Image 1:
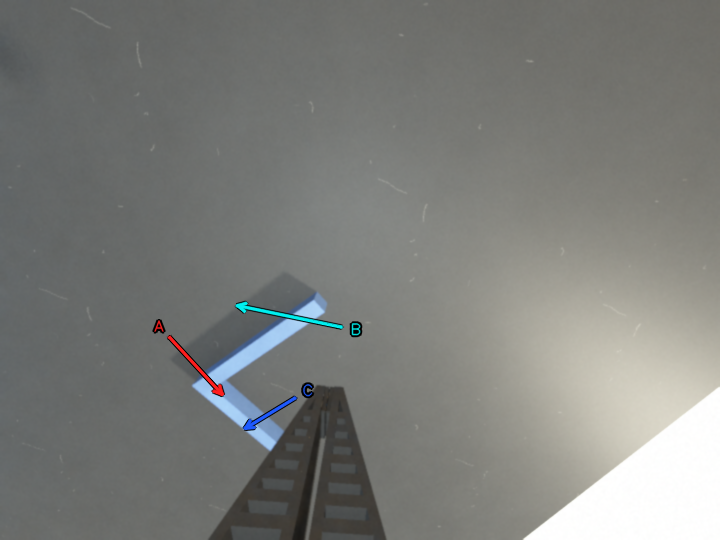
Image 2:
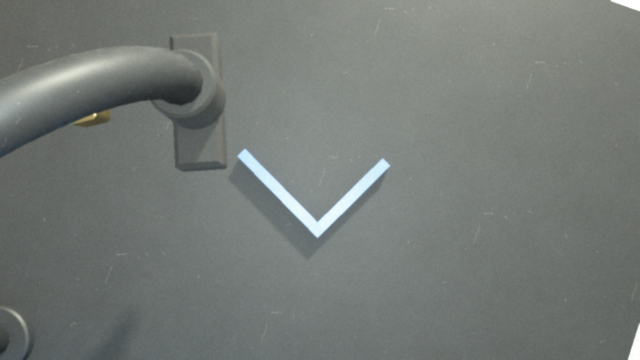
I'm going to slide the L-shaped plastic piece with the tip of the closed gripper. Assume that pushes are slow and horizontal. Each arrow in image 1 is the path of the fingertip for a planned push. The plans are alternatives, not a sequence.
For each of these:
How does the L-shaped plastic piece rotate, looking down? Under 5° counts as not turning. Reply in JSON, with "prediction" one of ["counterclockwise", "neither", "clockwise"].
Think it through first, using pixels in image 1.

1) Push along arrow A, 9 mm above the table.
Center of mass: [256, 382]
Path: [169, 337] to [222, 394]
Looking along the push, its line passes 40 mm right of the center of mass.
Pushing on the right turns it counterclockwise.
Answer: {"prediction": "counterclockwise"}

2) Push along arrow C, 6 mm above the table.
Center of mass: [256, 382]
Path: [295, 398] to [245, 428]
Looking along the push, its line passes 39 mm left of the center of mass.
Pushing on the left turns it clockwise.
Answer: {"prediction": "clockwise"}
